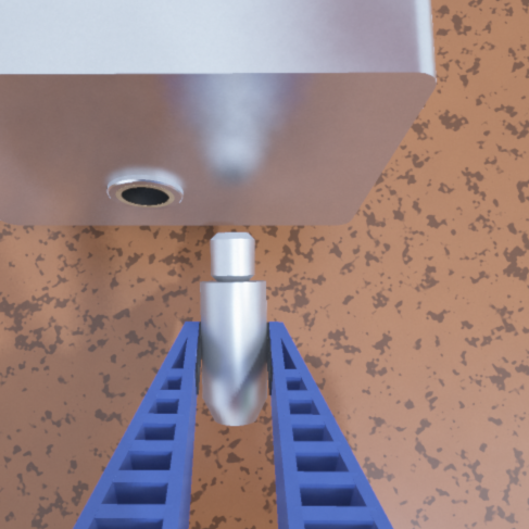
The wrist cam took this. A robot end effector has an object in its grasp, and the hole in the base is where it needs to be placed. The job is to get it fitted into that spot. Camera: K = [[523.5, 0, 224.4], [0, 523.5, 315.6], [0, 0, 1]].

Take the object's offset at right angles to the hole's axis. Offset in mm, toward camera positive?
-7.0 mm
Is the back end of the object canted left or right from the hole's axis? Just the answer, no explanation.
Right
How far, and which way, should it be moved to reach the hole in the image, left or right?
24.8 mm left
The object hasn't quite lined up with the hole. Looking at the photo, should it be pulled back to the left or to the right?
It should be pulled back to the left.
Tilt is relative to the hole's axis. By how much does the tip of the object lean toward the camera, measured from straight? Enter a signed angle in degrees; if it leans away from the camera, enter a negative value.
16°
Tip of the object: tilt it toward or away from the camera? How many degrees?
Away, 16°
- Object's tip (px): (232, 233)
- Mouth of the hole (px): (145, 196)
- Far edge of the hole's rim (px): (147, 205)
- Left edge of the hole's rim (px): (121, 195)
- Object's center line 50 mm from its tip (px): (235, 401)
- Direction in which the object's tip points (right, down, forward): [-0.02, -0.99, -0.11]
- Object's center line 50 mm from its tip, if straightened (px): (231, 407)
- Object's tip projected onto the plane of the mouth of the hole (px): (232, 208)
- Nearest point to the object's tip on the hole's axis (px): (144, 222)
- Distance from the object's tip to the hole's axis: 25.7 mm
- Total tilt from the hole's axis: 16°
